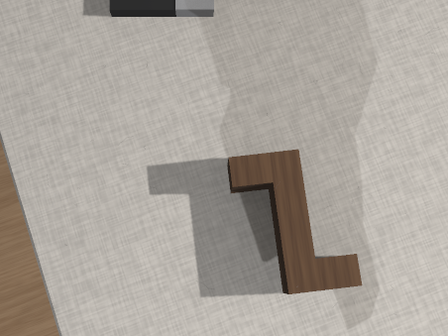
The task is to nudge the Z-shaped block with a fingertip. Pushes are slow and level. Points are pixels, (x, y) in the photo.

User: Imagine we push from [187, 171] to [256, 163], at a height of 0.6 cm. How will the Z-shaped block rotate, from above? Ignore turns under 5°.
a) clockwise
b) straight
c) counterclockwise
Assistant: a
